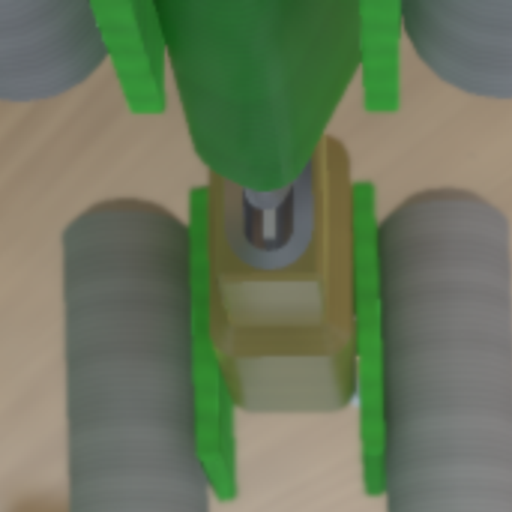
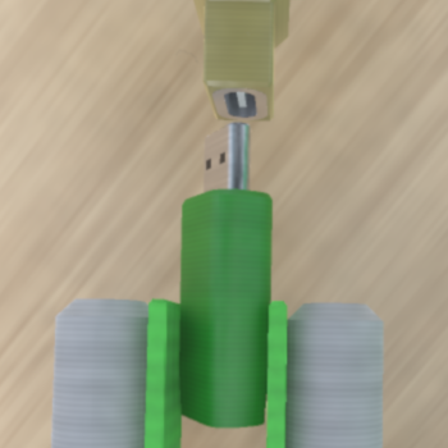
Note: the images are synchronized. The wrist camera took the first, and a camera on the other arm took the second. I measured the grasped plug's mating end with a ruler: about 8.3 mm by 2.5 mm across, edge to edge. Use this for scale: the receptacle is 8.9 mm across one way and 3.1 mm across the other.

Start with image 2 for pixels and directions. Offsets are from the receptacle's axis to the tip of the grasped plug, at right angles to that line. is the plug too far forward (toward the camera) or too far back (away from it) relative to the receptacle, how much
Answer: too far back, 1 mm
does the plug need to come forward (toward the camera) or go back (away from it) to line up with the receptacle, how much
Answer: forward, 1 mm
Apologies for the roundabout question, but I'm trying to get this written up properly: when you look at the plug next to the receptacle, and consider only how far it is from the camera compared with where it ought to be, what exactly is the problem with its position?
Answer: It's too far from the camera
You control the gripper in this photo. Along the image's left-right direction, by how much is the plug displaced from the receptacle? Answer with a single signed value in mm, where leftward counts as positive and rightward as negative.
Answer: +1 mm
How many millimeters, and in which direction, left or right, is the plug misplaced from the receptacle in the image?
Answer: 1 mm, left
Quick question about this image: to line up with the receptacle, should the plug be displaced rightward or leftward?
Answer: It should be displaced rightward.
